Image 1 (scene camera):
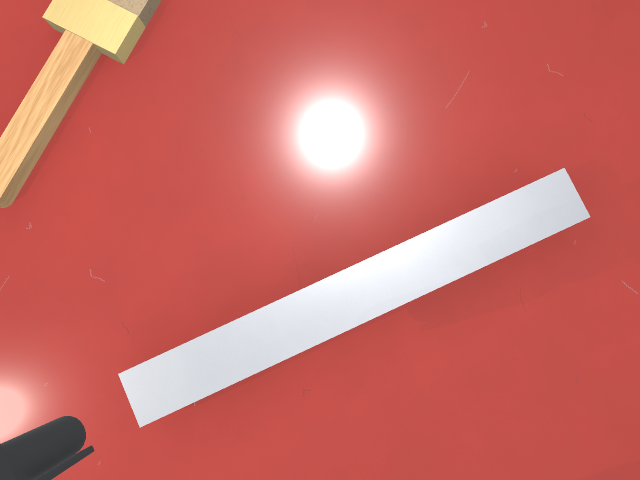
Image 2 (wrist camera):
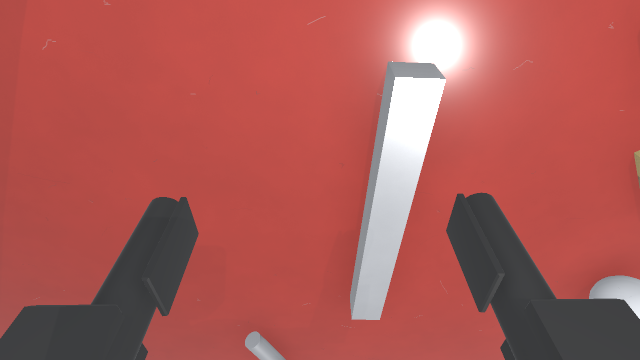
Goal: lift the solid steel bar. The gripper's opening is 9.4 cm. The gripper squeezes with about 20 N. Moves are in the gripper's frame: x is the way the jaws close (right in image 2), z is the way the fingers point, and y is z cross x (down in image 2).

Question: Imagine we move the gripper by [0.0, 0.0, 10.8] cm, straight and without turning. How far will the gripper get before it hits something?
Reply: About 9.5 cm
